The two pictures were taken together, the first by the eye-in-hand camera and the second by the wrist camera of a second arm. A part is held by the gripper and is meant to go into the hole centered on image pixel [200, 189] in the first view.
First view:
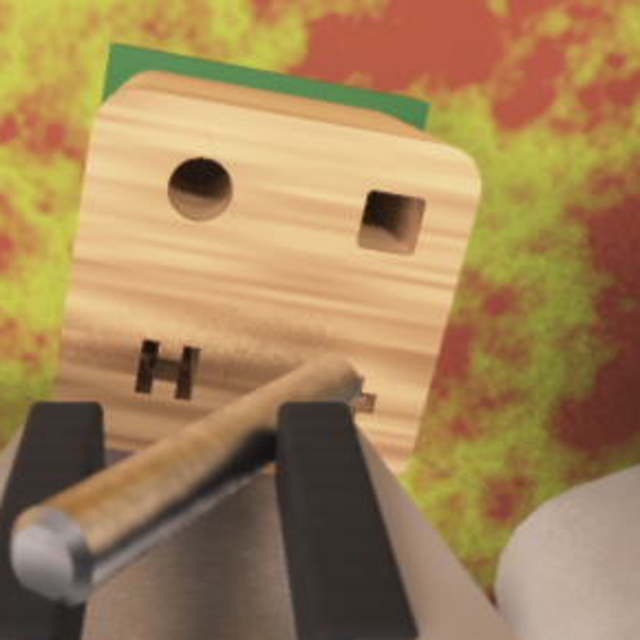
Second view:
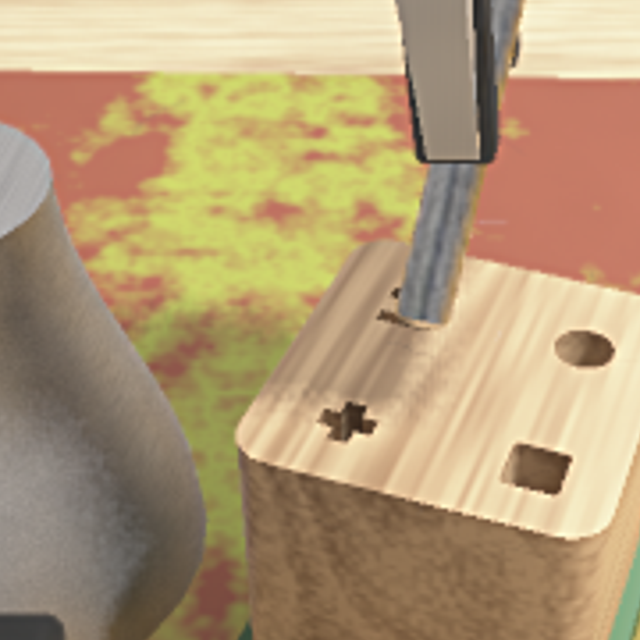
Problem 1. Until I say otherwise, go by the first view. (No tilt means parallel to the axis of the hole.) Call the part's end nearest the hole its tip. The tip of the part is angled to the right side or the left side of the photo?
It is angled to the right side.
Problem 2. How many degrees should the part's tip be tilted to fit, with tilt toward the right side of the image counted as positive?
-26°
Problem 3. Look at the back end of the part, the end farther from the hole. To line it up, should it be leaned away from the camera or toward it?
Away
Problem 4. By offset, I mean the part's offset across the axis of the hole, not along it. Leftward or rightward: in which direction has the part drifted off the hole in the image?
Rightward
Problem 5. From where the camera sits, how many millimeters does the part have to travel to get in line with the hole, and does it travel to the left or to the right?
9.1 mm, to the left
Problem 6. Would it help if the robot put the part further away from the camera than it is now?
No
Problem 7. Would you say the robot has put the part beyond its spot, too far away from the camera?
Yes
